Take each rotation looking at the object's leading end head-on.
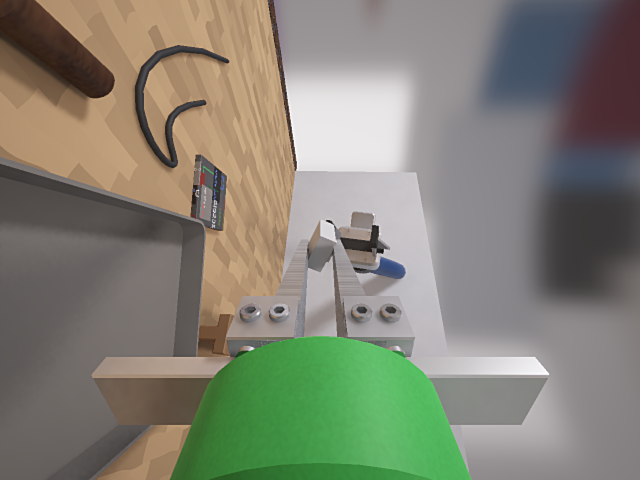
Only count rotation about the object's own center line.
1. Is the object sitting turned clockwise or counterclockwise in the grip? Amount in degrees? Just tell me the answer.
Counterclockwise, 25°
